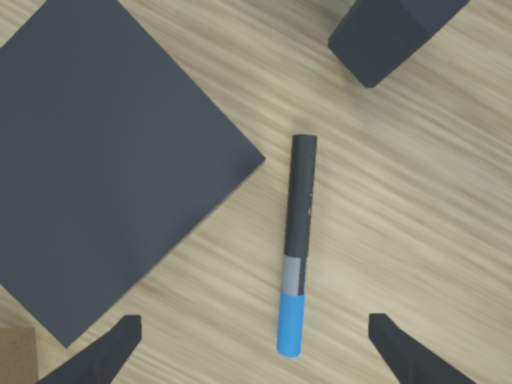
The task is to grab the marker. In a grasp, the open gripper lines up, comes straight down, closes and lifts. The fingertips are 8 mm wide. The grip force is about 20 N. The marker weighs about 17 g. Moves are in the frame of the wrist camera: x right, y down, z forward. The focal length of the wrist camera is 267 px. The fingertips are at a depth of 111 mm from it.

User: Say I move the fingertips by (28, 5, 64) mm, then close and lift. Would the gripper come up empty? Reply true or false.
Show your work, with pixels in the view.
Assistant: Open fingertips: (226, 284) and (369, 283)
Their height above the table: 6 mm
Way in: clear.
The fingers overlap it by 10 mm from their tips.
Width at the pads: 16 mm
Once gripped, the pads press on it head-on.
Weight: about 17 g
Center of mass: (296, 245), 28 mm horizontally from the middle of where it's gripped
The pads can hold that.
Answer: false

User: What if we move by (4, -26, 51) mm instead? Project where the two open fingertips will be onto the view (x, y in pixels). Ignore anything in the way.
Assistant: (184, 242) and (339, 241)

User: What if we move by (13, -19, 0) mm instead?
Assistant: (174, 281) and (399, 279)

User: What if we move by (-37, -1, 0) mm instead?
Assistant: (53, 325) and (278, 323)

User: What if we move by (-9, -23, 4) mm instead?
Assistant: (126, 269) and (343, 268)

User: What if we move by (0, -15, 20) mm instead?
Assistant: (159, 277) and (350, 275)
